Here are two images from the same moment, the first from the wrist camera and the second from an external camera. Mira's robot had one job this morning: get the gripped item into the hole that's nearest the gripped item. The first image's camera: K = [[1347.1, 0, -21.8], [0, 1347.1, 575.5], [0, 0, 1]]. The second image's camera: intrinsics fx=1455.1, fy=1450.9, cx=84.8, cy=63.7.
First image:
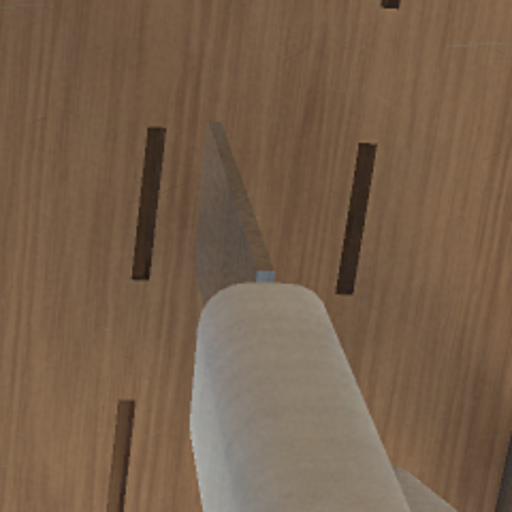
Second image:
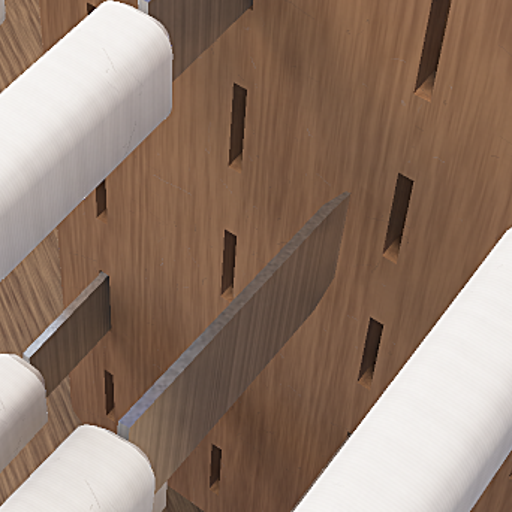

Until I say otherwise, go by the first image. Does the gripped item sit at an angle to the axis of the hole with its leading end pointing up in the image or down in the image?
Up
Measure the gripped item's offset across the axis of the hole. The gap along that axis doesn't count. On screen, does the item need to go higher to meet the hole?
No
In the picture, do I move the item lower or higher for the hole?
Move it lower in the picture.
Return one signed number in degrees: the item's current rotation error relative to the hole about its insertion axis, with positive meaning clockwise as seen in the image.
-4
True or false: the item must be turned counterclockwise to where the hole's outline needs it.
False
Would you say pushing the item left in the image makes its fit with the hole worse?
No
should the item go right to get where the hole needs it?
no
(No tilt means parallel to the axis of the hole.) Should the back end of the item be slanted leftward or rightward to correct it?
It should be slanted rightward.
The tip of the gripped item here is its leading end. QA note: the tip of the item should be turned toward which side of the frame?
Left
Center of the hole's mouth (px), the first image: (148, 205)
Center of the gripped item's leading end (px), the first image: (203, 183)
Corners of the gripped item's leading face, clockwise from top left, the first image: (206, 120), (212, 120), (201, 243), (195, 243)
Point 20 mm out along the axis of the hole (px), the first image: (167, 214)
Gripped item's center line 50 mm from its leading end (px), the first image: (237, 305)
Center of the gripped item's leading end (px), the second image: (339, 235)
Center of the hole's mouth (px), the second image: (397, 219)
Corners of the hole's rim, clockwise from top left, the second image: (398, 172), (413, 180), (396, 264), (382, 255)
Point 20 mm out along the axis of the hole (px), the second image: (333, 296)
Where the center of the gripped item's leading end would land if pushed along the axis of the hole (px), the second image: (358, 213)
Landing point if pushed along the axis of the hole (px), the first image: (197, 181)
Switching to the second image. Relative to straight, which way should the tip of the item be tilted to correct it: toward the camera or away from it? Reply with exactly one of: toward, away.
toward
